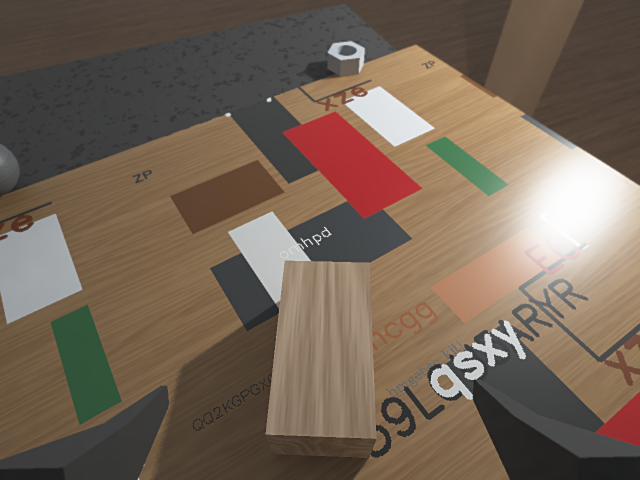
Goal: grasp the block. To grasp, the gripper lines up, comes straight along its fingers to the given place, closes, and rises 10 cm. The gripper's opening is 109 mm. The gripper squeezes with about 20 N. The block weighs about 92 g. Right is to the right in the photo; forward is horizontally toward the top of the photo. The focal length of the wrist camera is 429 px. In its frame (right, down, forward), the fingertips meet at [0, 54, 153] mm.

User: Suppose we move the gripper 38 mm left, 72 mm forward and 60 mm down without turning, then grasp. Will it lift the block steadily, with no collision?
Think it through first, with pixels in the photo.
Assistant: Open fingertips: [160, 302] and [351, 299]
Their height above the table: 16 mm
Way in: a finger hits the block at [356, 332].
Answer: No.
